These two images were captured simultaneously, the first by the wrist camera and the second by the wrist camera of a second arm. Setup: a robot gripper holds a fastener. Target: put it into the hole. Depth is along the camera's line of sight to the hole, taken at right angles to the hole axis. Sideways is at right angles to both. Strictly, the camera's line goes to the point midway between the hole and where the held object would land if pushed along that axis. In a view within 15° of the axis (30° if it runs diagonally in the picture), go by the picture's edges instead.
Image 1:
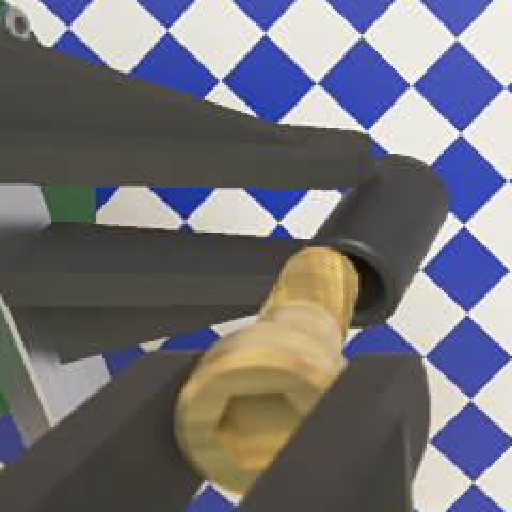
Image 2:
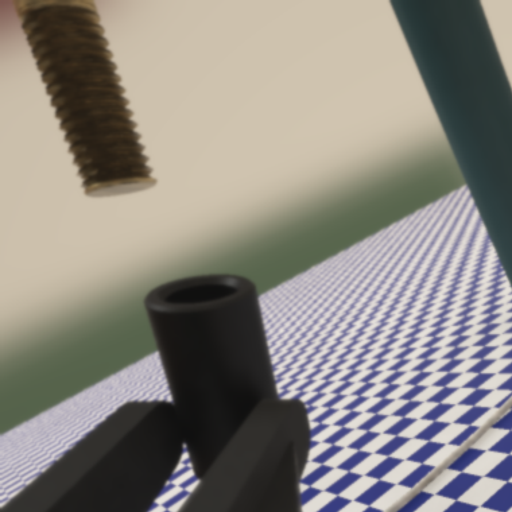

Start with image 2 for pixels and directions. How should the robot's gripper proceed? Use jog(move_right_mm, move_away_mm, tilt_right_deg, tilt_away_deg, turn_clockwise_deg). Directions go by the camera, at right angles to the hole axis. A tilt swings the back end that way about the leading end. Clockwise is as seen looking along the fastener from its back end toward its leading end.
jog(5.4, -5.4, 4, -19, 0)
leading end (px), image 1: (320, 281)
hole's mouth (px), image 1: (346, 286)
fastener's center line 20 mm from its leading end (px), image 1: (296, 344)
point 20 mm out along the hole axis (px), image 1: (284, 381)
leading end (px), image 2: (122, 189)
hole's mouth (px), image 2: (200, 289)
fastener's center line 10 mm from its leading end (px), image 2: (89, 100)
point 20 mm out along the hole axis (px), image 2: (156, 113)
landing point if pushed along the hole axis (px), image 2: (148, 283)
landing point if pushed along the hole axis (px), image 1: (354, 232)
